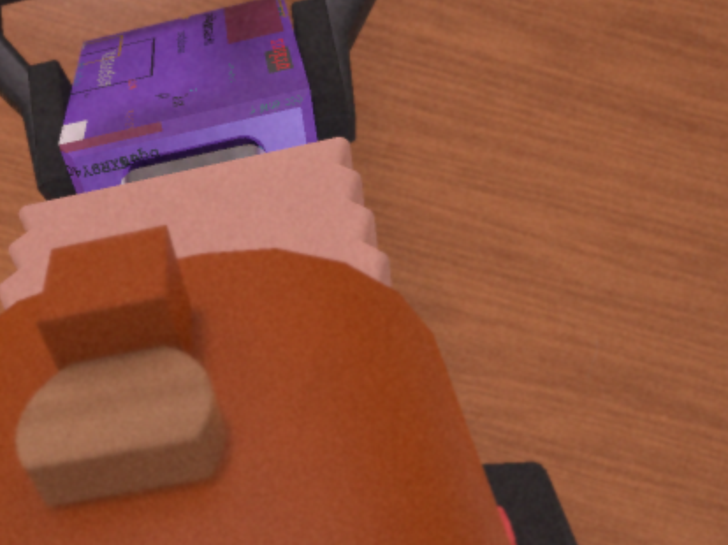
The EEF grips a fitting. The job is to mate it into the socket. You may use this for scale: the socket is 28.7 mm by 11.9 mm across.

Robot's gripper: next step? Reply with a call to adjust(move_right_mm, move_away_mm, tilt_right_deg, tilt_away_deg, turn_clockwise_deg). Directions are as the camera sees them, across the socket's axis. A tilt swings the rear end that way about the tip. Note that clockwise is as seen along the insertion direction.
adjust(0.0, 10.6, 0, 0, 0)
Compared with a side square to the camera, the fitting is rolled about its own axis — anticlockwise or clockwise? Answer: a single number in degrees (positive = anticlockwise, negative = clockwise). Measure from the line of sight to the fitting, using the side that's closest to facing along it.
11.7
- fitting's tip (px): (196, 181)
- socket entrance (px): (196, 177)
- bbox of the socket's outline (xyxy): [127, 139, 265, 212]
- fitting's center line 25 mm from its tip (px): (198, 257)
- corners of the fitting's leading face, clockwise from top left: (120, 172), (260, 141), (270, 190), (136, 218)
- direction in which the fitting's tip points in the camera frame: [-0.04, -0.68, 0.74]
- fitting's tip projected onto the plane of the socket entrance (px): (194, 129)
